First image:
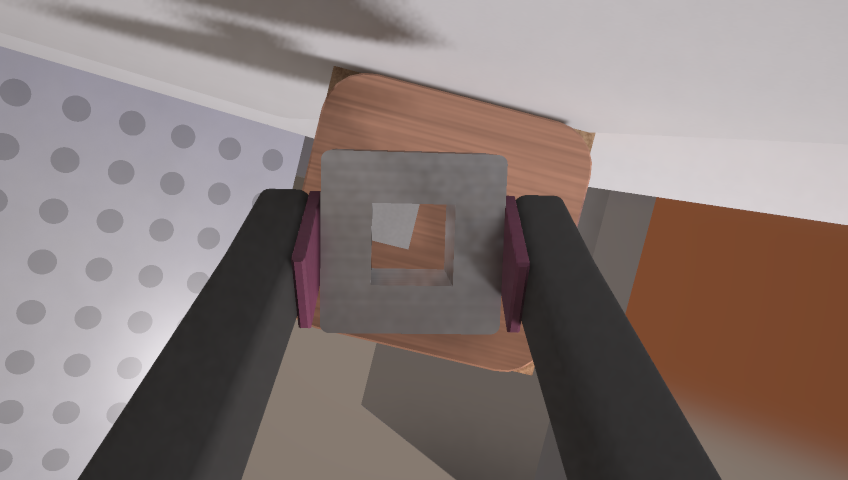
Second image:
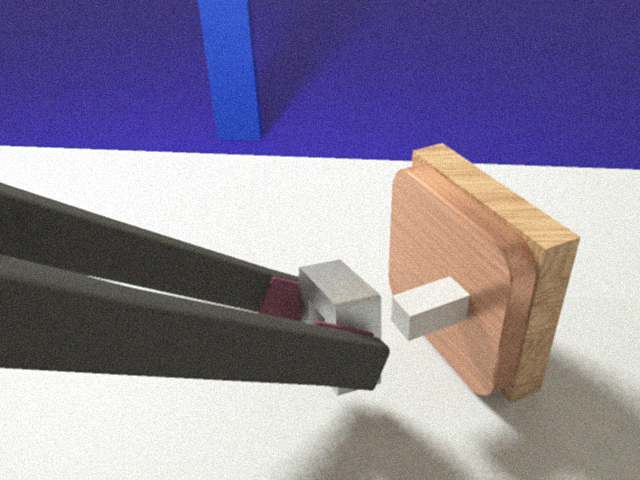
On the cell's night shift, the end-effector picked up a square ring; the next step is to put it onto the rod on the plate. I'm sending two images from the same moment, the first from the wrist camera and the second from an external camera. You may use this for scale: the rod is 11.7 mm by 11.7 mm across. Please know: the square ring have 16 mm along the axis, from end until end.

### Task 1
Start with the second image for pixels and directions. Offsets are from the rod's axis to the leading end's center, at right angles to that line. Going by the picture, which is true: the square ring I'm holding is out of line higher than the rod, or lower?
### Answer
higher
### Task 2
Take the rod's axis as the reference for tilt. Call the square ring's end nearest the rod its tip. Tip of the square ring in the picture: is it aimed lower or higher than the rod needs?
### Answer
lower
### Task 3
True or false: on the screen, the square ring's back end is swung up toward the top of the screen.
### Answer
True
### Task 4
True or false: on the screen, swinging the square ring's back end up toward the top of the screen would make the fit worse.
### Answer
True
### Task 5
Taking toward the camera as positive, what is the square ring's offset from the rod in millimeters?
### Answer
-2.0 mm
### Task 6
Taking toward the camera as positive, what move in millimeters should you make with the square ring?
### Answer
2.0 mm
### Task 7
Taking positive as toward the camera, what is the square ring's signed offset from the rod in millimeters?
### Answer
-2.0 mm
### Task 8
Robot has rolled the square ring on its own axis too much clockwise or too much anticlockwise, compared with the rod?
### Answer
anticlockwise
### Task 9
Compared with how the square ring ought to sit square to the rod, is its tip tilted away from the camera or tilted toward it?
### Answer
Away from the camera
